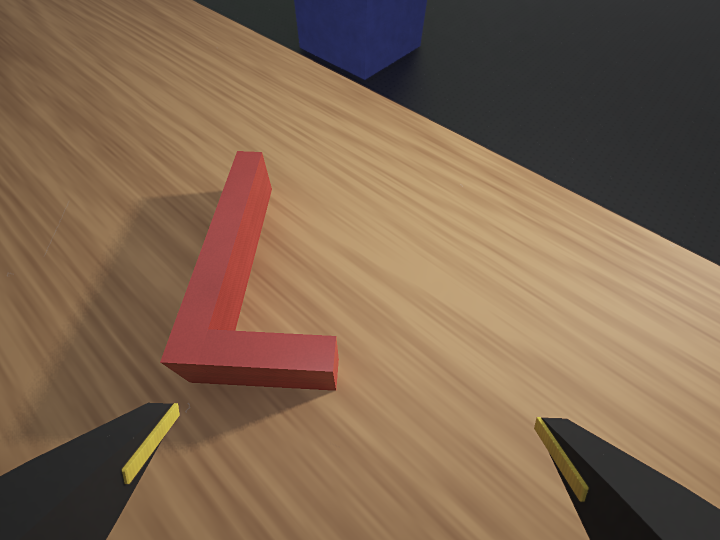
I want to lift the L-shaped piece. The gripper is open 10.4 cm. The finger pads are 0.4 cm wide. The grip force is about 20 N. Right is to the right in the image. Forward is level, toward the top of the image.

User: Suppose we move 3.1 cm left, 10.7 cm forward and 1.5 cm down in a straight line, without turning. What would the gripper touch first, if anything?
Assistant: Nothing
